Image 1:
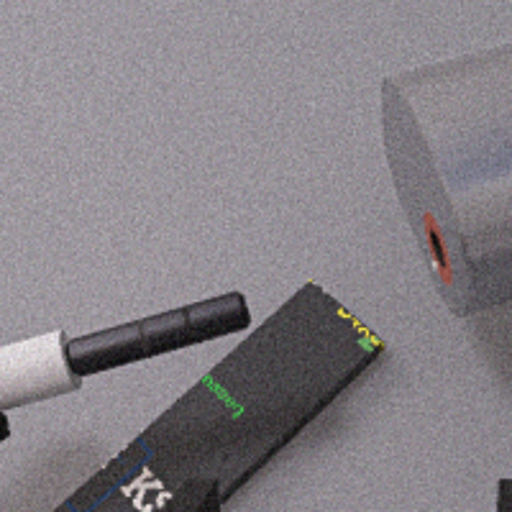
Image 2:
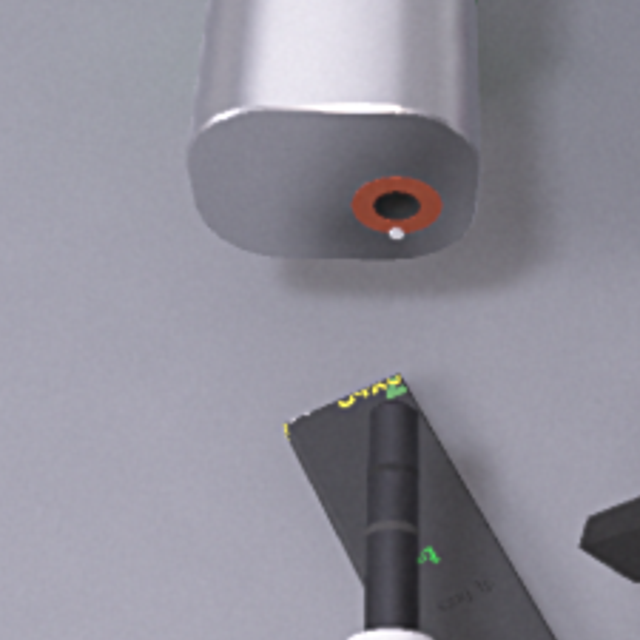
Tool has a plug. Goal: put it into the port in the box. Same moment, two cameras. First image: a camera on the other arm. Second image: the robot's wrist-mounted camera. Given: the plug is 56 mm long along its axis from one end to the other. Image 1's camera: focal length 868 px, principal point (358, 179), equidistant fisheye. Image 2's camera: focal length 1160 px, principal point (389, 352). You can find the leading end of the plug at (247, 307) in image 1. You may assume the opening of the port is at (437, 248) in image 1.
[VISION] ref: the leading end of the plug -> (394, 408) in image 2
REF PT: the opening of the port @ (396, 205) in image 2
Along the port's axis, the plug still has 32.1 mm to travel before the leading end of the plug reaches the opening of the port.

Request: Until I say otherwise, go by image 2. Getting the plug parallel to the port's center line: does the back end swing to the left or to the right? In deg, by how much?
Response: 0.2° left
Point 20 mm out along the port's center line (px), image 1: (320, 285)
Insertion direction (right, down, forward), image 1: [0.95, -0.28, 0.14]
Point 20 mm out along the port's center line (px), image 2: (394, 326)
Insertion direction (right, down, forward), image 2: [0.02, -0.86, 0.51]
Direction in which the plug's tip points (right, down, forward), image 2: [0.01, -0.86, 0.51]
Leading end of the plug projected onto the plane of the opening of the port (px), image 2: (397, 206)
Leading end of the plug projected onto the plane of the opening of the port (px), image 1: (438, 249)
